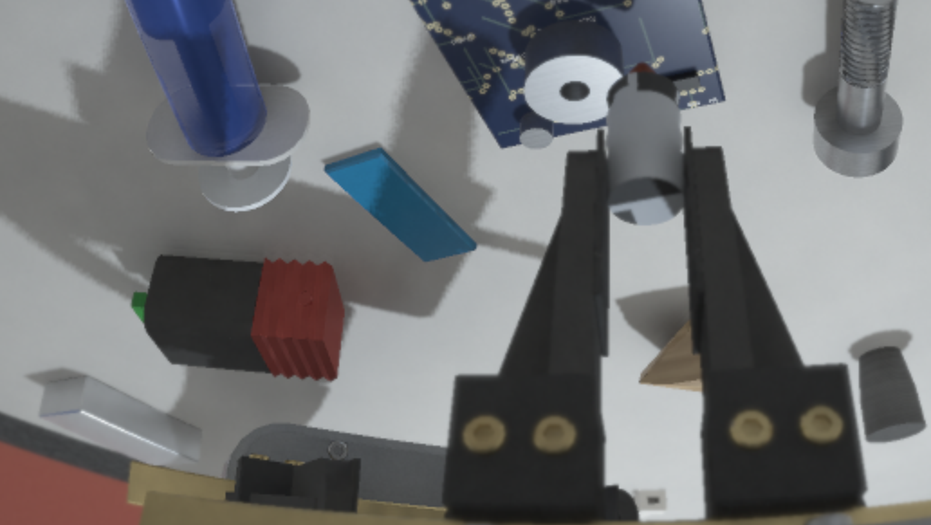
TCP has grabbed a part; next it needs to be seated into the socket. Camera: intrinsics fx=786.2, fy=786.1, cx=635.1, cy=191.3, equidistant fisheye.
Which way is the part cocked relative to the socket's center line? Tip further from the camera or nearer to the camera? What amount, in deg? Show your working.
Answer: If it were straight, the part would be seen about 46° from end-on
It's seen about 41° from end-on
Its back end leans 46 - 41 = 5° nearer to the camera, so its tip points further from the camera
Final answer: Further, 5 degrees
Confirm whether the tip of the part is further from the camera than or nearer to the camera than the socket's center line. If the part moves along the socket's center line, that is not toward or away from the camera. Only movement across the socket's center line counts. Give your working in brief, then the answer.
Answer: Tip at (642,67), socket at (574,91)
Gap along the axis ≈ 0.6 mm
Pushed straight in, it lands at (641,65)
Its miss has a component of 21.3 px nearer to the camera
Scale that way ≈ 3.75 px/mm
Offset = 21.3 / 3.75 = 5.7 mm
Final answer: Nearer
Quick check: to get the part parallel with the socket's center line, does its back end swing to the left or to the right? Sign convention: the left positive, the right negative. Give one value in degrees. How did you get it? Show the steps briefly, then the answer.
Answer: Tip at (642,67)
30 mm back along its center line: (646,196)
If it were straight, that would be at (656,207)
The difference has a component of 10.3 px to the left
At about 6.5 px/mm, that's 10.3 / 6.5 = 1.6 mm
Its back end leans asin(1.6 / 30) = 3° that way, so its tip points to the right
Final answer: -3
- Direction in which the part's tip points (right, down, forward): [-0.01, -0.76, 0.65]
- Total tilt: 6 degrees
